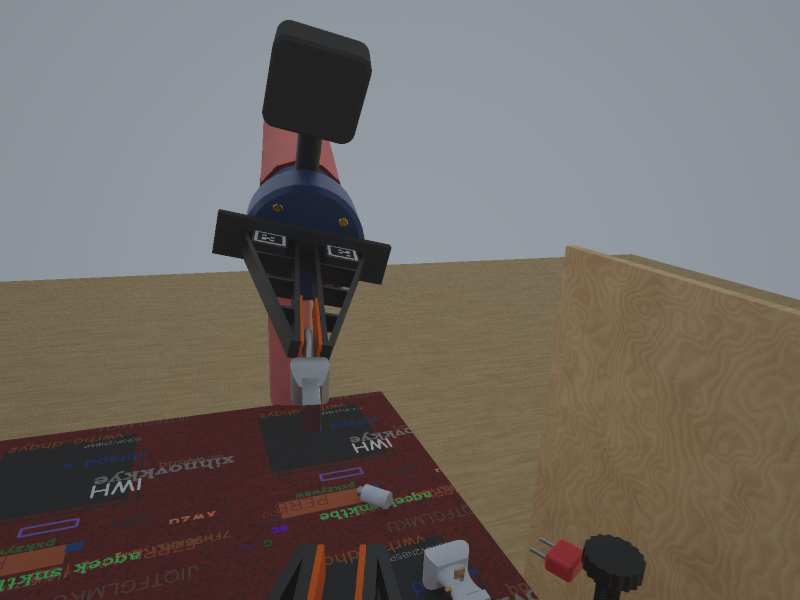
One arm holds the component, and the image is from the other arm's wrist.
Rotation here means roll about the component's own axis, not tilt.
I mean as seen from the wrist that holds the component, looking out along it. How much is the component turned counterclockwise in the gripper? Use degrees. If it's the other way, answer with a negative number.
-12
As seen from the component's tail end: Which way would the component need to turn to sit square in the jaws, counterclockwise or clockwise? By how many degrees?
Counterclockwise, 12°
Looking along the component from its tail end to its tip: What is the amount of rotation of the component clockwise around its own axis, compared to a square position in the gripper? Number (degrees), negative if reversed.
12
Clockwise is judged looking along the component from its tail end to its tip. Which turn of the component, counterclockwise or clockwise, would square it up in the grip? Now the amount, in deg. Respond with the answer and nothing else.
Counterclockwise, 12°
